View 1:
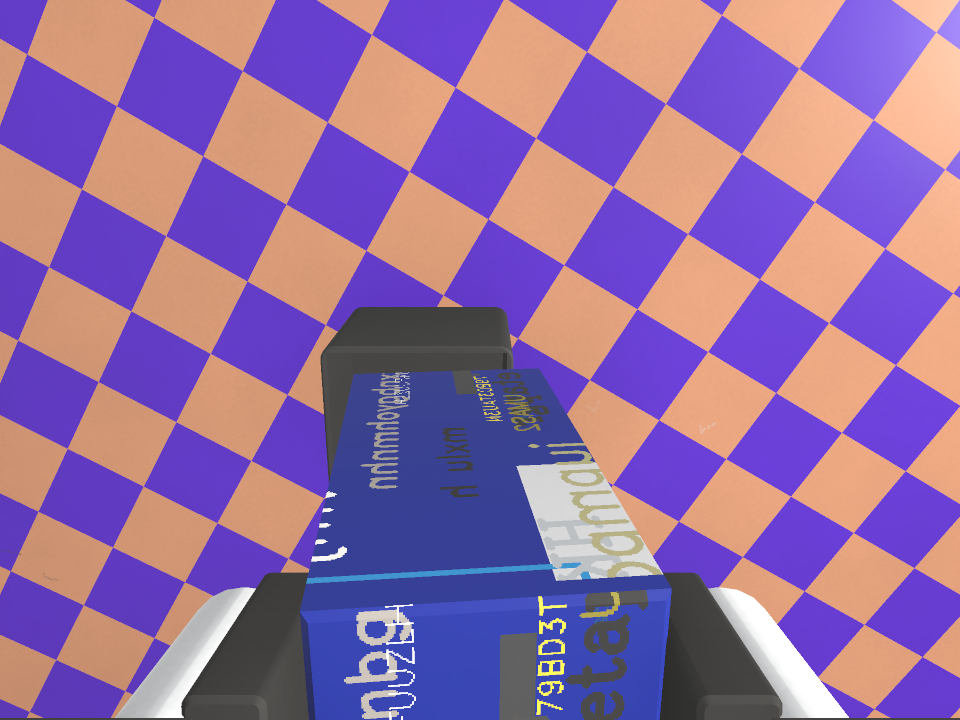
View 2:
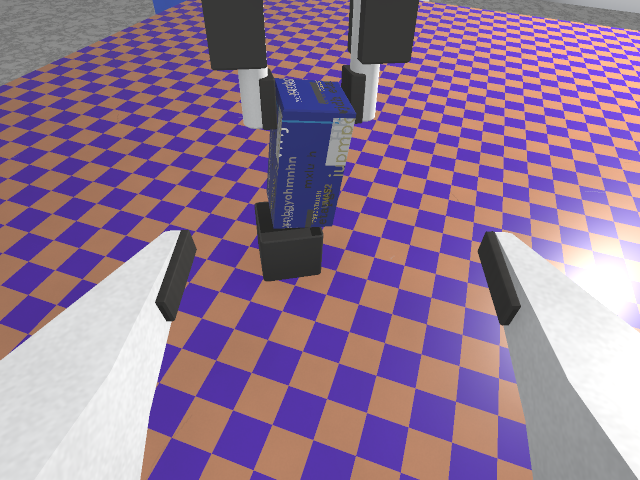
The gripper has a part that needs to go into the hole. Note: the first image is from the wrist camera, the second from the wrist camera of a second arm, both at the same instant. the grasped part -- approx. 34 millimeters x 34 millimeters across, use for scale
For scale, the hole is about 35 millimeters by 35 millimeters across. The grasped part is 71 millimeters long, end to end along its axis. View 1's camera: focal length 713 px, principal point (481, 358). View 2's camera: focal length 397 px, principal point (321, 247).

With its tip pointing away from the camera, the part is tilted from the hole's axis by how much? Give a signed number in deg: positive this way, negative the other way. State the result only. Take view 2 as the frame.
-1
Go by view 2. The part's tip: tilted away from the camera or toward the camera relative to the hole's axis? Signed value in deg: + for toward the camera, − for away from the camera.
1
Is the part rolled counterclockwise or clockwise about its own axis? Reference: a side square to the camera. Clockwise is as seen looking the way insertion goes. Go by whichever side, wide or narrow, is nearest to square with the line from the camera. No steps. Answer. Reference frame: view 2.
Counterclockwise
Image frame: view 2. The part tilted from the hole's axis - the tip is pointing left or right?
Left
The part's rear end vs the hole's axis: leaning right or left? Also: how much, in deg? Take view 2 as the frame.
6° right
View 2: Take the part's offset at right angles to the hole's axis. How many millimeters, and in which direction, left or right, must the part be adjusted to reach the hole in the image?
6.3 mm, left
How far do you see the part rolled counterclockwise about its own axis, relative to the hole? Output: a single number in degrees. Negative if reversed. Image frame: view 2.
0
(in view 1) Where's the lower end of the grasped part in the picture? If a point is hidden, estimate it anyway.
(448, 454)
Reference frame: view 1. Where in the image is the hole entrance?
(418, 436)
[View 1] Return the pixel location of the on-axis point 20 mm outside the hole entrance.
(409, 481)
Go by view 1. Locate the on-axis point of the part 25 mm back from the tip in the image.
(457, 520)
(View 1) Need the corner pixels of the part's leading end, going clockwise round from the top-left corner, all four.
(358, 376), (534, 371), (531, 526), (366, 534)
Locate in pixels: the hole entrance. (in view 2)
(287, 218)
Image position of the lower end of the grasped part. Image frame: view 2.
(298, 209)
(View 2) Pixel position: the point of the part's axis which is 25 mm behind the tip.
(302, 174)
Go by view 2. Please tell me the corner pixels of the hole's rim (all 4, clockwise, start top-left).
(256, 203), (310, 197), (321, 234), (262, 242)
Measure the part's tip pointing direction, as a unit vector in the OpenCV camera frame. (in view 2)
[-0.14, 0.71, 0.69]
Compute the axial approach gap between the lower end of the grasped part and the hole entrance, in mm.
7.1
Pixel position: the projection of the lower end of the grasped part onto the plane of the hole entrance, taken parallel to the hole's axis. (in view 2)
(298, 218)
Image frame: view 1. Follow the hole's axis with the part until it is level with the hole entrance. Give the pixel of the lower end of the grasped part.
(450, 439)
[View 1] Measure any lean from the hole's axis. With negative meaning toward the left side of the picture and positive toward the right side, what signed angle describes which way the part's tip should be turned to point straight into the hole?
+6°
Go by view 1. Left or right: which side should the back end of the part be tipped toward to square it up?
Left
